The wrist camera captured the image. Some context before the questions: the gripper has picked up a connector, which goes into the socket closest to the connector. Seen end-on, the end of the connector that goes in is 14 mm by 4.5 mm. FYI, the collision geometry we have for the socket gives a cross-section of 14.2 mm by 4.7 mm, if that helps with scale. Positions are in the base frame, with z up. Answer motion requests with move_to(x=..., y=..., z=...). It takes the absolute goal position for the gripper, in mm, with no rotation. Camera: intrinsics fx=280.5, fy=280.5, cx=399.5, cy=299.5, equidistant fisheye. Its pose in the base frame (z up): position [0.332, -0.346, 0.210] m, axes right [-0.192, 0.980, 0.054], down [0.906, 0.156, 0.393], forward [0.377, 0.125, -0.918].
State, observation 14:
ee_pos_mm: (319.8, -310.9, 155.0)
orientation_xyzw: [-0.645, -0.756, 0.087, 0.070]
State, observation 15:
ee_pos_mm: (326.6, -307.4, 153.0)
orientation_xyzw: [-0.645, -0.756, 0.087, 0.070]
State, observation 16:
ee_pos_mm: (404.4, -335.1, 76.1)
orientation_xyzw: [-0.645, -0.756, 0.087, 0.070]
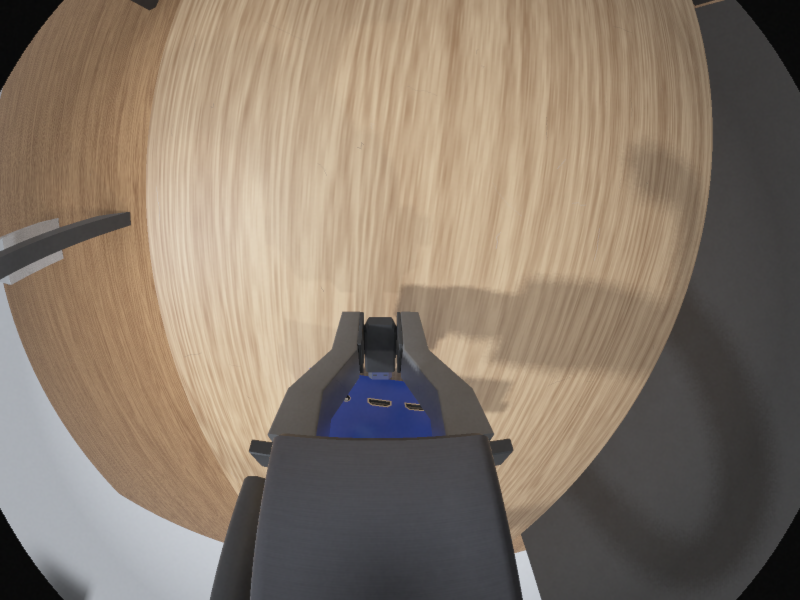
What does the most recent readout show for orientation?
[-0.645, -0.756, 0.087, 0.070]

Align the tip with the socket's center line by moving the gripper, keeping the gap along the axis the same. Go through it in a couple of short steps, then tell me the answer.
Now at (404.4, -335.1, 76.1)
Move by (0.1, 3.6, -1.6)
x: 404.4 + 0.1 = 404.5
y: -335.1 + 3.6 = -331.5
z: 76.1 - 1.6 = 74.5
Answer: move_to(x=404.5, y=-331.5, z=74.5)
